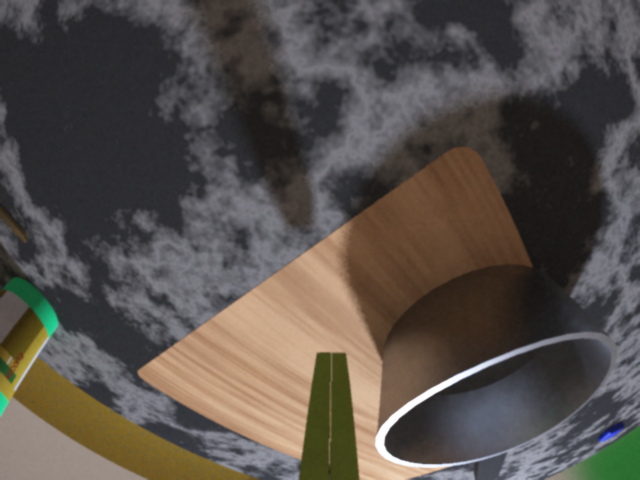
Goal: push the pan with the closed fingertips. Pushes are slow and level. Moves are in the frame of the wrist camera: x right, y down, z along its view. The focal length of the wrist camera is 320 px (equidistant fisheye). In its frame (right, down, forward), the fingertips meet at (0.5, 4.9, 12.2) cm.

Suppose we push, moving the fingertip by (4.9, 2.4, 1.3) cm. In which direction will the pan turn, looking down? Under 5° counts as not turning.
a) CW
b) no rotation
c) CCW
b
